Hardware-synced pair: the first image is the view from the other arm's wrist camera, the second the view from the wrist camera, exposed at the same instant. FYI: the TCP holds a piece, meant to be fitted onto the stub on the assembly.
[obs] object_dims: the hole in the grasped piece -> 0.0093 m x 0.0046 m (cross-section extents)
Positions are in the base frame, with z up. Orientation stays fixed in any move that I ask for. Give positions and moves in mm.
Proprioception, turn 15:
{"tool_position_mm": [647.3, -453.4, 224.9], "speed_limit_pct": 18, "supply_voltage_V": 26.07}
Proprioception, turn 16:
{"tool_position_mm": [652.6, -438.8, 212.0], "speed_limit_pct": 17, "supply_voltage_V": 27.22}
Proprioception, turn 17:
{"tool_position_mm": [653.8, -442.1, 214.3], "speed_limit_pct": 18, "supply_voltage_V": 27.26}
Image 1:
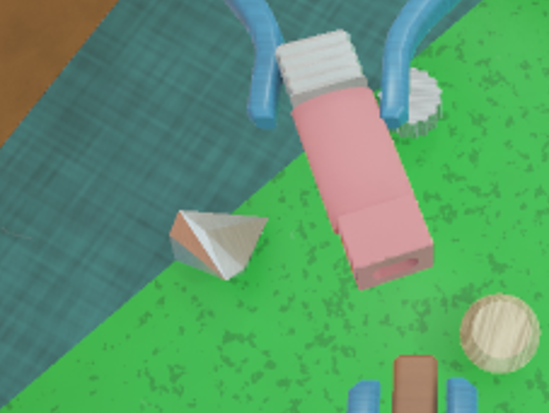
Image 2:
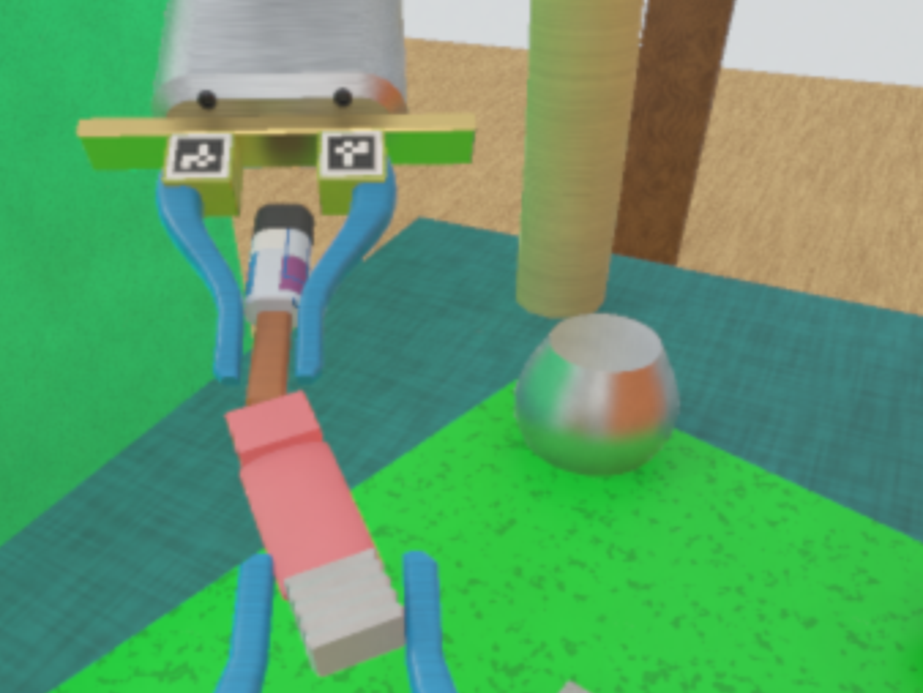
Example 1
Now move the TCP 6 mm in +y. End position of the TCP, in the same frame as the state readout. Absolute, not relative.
[653.8, -436.1, 214.3]
